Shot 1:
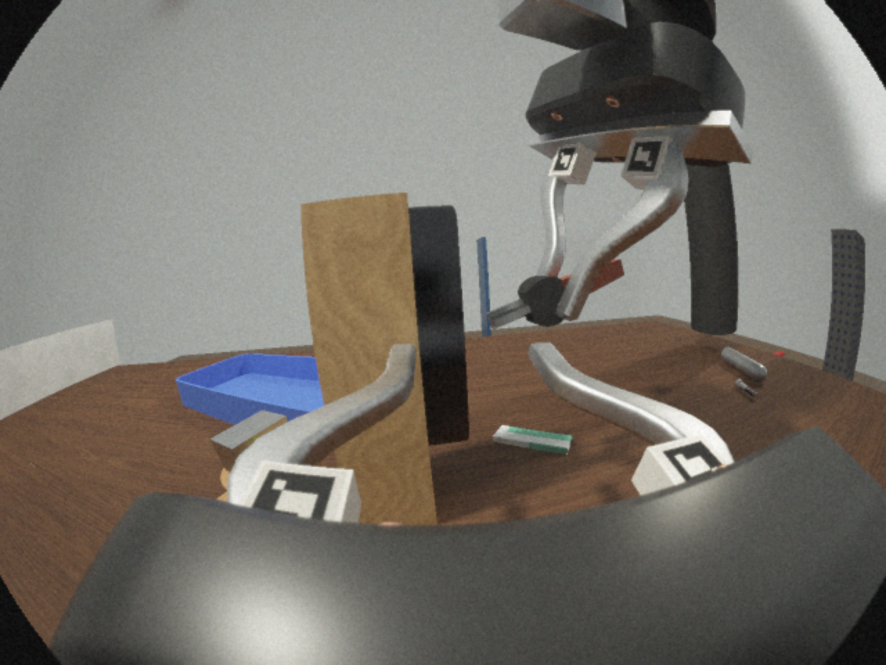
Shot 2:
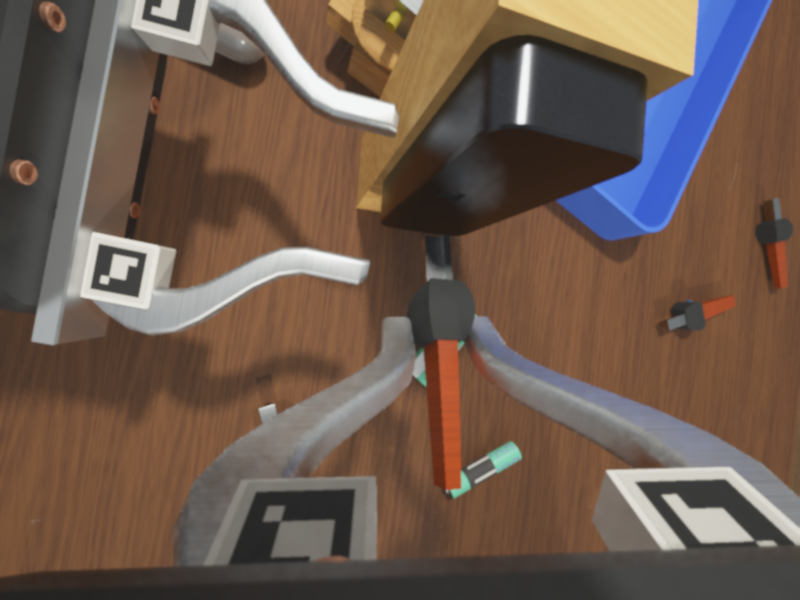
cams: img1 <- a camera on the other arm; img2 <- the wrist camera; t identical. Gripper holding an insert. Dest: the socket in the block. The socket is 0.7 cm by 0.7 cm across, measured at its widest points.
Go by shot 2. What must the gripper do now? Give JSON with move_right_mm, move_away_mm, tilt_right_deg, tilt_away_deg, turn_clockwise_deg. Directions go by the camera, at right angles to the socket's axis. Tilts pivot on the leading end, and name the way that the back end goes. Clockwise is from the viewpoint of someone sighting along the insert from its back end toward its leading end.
{"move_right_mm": 3.5, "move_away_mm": -1.5, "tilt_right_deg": -7, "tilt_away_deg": 16, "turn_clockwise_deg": 1}
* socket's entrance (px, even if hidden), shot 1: [458, 316]
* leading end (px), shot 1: [491, 322]
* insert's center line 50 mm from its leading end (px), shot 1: [596, 277]
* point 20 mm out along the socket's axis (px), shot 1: [509, 312]
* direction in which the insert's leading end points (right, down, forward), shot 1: [-0.92, 0.39, -0.08]
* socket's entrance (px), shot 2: [450, 196]
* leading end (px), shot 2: [434, 238]
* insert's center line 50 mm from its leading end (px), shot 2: [443, 423]
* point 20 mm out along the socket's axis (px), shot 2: [444, 267]
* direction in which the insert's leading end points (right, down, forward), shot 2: [-0.02, -0.95, 0.30]
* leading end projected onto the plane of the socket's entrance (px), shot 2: [437, 197]
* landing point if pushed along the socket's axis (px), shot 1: [460, 325]
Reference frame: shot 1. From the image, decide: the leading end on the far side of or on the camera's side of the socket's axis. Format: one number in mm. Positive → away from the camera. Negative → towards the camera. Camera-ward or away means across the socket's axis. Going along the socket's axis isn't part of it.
-2.2
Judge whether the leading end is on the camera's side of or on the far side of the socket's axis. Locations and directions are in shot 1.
camera's side
